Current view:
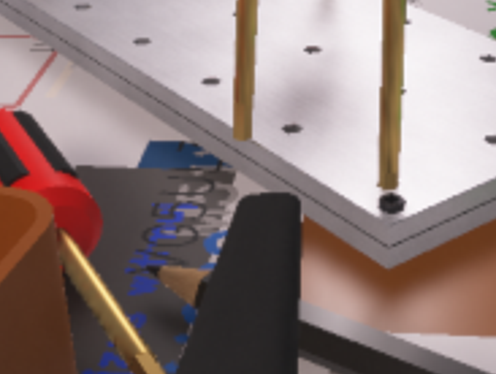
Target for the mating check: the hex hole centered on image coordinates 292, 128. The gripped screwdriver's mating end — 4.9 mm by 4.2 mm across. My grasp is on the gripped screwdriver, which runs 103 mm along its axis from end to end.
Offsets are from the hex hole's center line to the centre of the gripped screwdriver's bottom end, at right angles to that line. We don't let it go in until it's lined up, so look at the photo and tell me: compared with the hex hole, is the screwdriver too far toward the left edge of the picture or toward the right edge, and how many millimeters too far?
Toward the left edge, 12 mm
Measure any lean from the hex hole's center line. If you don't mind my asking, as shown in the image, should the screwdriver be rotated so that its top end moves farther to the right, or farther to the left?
Its top end should move 4° farther to the left.
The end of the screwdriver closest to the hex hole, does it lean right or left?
It leans left.
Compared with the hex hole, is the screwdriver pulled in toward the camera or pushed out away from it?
Pulled in
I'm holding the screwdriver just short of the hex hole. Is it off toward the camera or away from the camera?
It's off toward the camera.
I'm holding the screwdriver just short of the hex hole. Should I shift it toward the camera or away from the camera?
I should shift it away from the camera.
